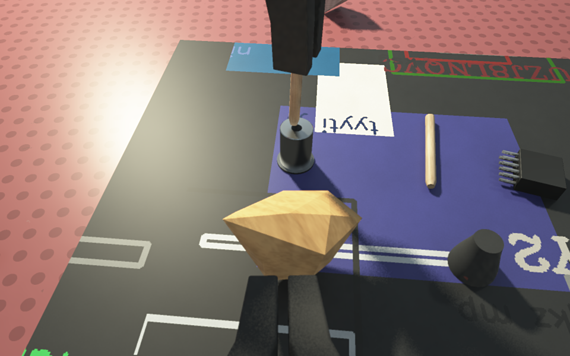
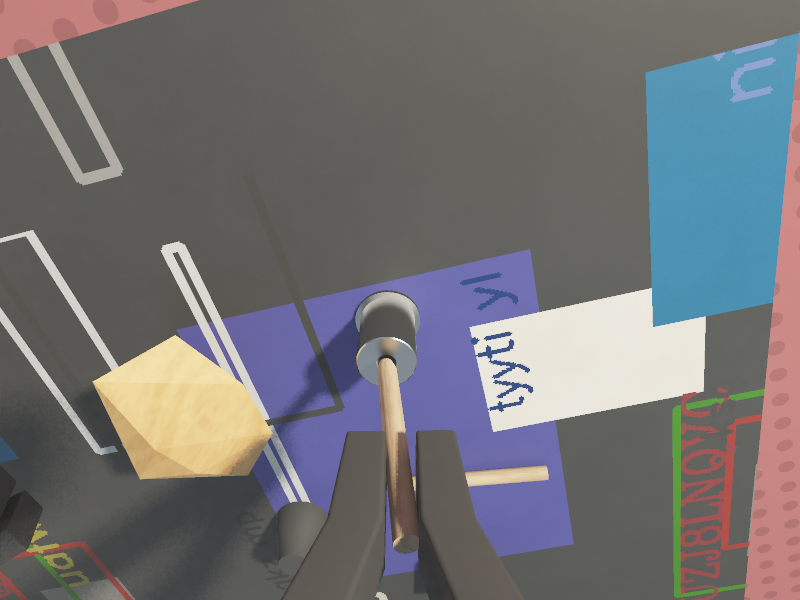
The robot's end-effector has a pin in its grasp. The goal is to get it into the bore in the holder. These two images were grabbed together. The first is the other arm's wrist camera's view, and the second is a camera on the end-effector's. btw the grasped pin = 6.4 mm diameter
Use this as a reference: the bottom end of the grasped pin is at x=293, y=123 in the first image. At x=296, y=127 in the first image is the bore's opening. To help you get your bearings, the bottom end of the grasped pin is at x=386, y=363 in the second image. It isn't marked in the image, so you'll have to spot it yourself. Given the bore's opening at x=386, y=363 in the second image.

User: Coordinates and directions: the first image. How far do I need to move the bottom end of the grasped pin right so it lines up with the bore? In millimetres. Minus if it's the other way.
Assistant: 1.7

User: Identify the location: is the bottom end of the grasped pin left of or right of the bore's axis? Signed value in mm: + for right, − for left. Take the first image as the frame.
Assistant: -1.7

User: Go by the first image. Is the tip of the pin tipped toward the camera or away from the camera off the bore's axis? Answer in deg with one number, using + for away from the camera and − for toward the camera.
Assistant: -5

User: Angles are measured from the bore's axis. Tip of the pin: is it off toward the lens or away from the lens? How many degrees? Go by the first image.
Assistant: Toward the lens, 5°
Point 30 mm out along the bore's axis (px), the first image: x=297, y=86
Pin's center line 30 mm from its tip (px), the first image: x=296, y=78
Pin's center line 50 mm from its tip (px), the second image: x=400, y=485
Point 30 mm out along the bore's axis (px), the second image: x=384, y=426
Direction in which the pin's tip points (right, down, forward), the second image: [-0.10, -0.48, 0.87]
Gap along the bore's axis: 2.8 mm
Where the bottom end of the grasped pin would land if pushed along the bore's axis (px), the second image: x=386, y=358
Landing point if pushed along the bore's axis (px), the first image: x=293, y=127
